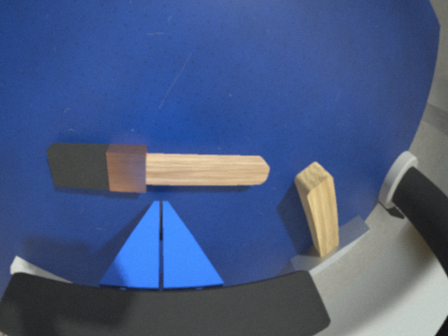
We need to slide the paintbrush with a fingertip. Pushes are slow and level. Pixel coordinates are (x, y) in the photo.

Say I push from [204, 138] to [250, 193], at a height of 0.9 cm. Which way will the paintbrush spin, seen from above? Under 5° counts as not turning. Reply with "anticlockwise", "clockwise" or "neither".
clockwise
